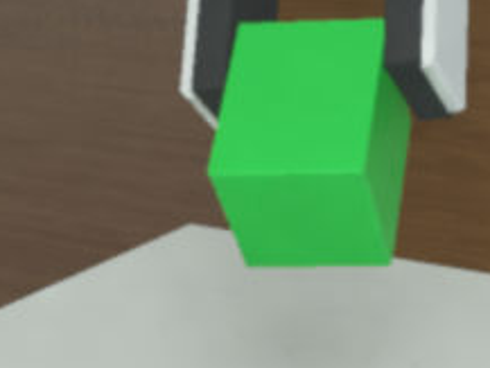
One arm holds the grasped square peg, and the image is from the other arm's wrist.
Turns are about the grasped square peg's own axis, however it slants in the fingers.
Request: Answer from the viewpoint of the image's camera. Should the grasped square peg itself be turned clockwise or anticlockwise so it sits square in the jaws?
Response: Anticlockwise

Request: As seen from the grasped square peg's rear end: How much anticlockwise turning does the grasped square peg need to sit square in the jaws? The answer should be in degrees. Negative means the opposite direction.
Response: -8

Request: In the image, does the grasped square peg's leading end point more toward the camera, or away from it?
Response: Toward
